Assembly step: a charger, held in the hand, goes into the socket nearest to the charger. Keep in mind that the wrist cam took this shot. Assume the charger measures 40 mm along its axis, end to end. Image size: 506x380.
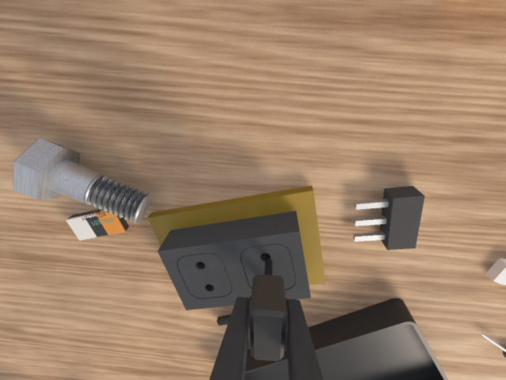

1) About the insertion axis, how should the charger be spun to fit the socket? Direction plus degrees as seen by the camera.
CCW 12°
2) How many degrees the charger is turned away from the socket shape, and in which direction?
12° clockwise
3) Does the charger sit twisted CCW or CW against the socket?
It sits twisted 12° CW.
